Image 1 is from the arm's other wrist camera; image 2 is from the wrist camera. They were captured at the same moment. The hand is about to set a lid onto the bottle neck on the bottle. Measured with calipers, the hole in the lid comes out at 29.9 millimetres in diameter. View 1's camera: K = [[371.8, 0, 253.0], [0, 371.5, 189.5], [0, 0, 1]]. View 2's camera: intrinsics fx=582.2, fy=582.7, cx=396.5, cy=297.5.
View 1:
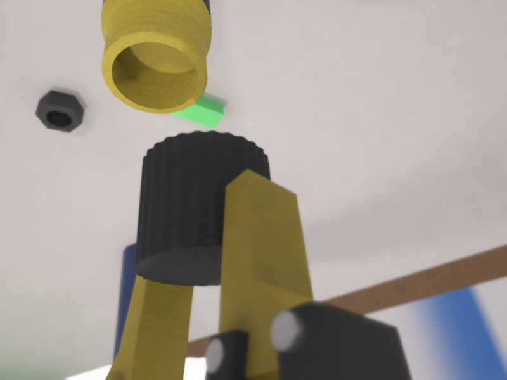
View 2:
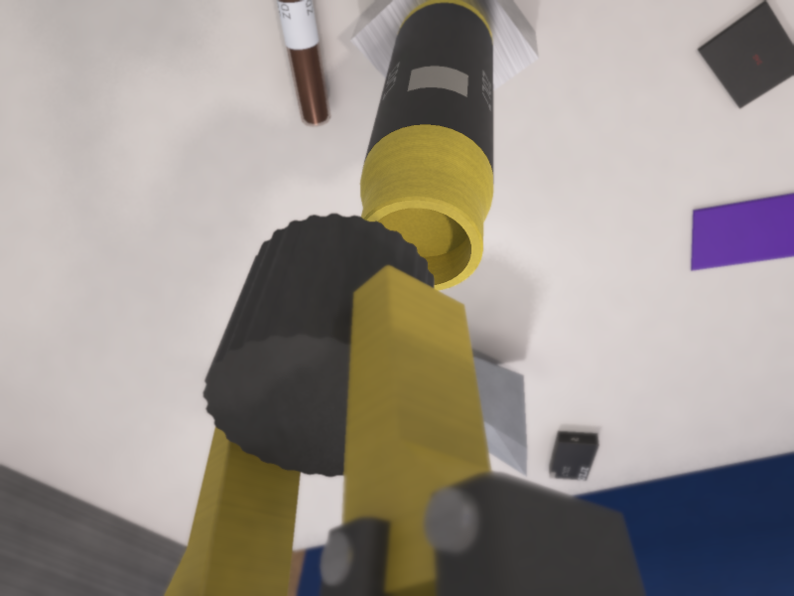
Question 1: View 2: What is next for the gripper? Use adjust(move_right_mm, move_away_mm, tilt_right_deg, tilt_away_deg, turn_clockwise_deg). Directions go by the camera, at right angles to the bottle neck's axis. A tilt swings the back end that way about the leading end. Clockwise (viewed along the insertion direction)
adjust(13.7, 9.1, -1, 6, 0)

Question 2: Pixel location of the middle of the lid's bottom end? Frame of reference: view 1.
(207, 167)

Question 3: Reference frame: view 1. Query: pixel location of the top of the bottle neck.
(156, 78)

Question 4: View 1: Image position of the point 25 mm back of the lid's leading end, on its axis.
(208, 255)

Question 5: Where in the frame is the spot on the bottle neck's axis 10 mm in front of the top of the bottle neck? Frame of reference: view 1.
(155, 103)

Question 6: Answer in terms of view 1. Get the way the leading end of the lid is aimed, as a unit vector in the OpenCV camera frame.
[-0.07, -0.89, 0.46]

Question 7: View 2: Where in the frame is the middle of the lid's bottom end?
(343, 290)

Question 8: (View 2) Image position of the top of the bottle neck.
(418, 249)

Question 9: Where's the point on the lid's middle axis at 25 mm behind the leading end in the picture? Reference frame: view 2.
(321, 397)

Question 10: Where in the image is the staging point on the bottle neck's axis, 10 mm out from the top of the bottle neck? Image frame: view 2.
(414, 280)

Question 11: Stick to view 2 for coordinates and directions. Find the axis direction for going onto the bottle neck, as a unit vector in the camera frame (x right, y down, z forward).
[0.11, -0.73, 0.68]

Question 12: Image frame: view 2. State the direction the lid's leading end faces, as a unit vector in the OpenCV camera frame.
[0.07, -0.66, 0.74]

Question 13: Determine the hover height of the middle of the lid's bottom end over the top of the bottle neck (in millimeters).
25 mm

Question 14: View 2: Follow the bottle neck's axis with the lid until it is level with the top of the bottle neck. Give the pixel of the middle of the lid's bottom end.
(363, 207)

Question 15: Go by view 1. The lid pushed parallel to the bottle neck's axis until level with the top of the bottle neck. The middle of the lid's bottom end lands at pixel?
(203, 103)
